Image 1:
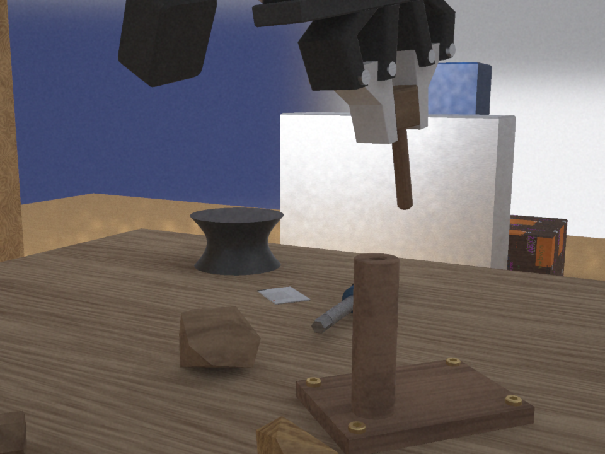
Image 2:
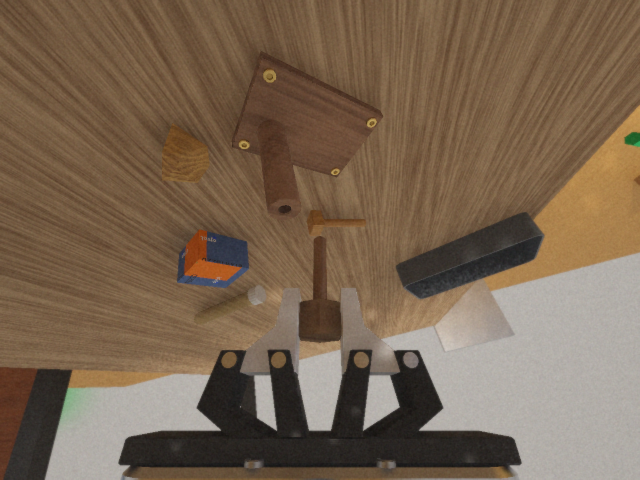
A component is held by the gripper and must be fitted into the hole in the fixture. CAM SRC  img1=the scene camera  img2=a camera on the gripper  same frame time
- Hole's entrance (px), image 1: [376, 257]
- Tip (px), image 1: [405, 208]
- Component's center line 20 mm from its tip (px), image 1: [400, 154]
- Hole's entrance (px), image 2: [284, 210]
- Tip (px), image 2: [319, 238]
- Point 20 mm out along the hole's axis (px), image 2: [291, 247]
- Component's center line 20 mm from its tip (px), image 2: [319, 279]
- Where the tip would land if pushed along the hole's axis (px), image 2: [313, 209]
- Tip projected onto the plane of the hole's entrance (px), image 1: [403, 252]
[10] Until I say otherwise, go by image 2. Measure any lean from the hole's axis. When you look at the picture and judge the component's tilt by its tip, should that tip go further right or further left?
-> The tip should go further left.
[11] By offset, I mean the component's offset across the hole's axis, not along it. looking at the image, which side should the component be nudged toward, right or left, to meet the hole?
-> left
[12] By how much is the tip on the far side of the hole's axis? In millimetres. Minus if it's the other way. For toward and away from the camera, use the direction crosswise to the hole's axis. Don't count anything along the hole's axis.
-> 3.8
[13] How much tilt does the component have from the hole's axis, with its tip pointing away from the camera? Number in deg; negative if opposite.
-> 1
